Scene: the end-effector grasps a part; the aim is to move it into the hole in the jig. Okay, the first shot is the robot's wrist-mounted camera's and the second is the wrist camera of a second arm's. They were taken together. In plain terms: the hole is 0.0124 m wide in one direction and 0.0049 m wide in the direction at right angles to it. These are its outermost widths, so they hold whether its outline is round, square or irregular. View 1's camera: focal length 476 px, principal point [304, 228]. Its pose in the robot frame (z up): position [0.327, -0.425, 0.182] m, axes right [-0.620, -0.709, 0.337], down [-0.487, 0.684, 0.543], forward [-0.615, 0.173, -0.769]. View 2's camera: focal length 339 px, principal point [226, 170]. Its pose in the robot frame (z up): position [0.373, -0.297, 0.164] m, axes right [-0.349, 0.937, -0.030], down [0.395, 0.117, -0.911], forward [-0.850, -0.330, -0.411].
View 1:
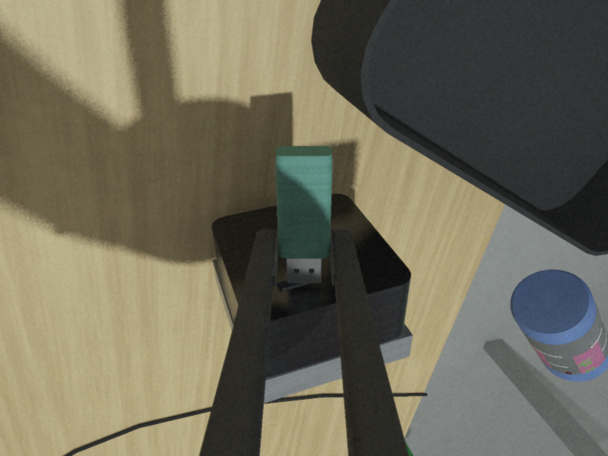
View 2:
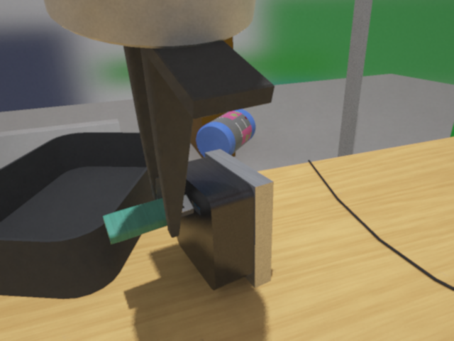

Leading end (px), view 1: [303, 279]
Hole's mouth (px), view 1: [294, 283]
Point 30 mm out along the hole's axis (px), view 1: [291, 214]
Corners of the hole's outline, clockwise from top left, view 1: [275, 283], [308, 274], [312, 283], [279, 291]
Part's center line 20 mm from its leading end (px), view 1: [303, 232]
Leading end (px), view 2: [189, 203]
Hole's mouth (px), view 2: [195, 207]
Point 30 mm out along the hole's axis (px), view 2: [147, 222]
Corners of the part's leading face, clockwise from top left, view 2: [186, 194], [193, 208], [193, 213], [186, 199]
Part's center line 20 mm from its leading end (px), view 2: [158, 213]
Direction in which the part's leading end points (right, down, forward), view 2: [0.88, -0.25, 0.39]
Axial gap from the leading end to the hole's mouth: 2.2 mm
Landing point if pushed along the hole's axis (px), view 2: [193, 202]
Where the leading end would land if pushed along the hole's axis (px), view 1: [304, 284]

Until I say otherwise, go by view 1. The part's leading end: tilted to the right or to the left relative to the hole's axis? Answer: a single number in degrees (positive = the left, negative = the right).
1

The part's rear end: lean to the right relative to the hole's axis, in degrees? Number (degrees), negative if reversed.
1

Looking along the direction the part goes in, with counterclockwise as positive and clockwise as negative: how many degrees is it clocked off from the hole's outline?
-20°

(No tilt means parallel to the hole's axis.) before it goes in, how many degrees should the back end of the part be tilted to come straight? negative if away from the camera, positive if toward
+3°

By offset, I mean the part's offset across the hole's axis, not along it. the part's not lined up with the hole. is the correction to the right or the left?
to the left

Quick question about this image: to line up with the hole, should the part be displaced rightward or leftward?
It should be displaced leftward.

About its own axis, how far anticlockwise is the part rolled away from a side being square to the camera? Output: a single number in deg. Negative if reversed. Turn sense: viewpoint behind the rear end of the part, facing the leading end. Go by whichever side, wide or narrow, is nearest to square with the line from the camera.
0
